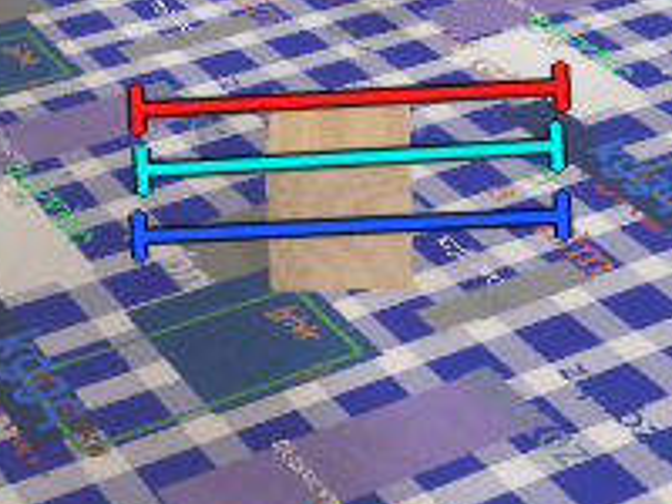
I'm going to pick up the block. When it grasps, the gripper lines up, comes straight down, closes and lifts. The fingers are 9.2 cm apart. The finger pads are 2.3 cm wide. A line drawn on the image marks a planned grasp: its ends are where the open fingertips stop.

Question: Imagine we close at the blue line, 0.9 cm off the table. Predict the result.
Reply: It's held firmly, and lifts cleanly.
